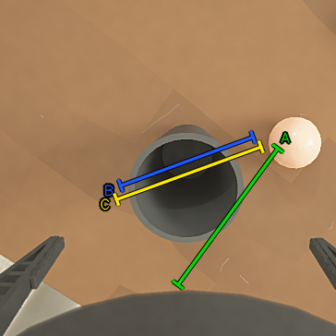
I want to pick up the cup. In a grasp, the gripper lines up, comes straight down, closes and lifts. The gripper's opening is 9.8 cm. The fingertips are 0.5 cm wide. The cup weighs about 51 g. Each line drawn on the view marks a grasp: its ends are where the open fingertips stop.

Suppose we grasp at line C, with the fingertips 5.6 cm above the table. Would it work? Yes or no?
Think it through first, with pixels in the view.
Open fingertips: (116, 199) and (261, 146)
Way in: clear.
The fingers overlap it by 3.3 cm from their tips.
Width at the pads: 6.3 cm
Once gripped, the pads press on it about 10° from head-on.
Weight: about 51 g
Center of mass: (187, 168), 0.0 cm horizontally from the middle of where it's gripped
The pads can hold that.
Answer: Yes
